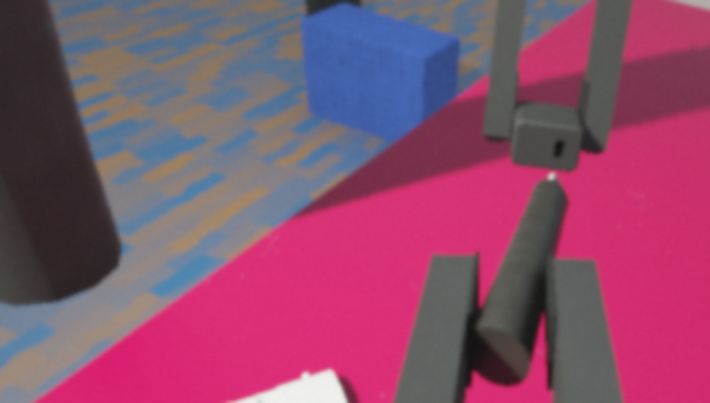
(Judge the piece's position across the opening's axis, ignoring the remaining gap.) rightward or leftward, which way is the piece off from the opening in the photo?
leftward

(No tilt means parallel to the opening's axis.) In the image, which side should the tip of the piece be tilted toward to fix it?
Left

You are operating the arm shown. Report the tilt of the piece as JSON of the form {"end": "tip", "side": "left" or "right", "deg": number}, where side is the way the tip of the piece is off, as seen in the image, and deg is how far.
{"end": "tip", "side": "right", "deg": 10}

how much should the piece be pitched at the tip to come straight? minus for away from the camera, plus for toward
+3°

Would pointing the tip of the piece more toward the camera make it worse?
No

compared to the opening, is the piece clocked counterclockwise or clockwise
counterclockwise

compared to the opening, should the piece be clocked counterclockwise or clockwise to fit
clockwise
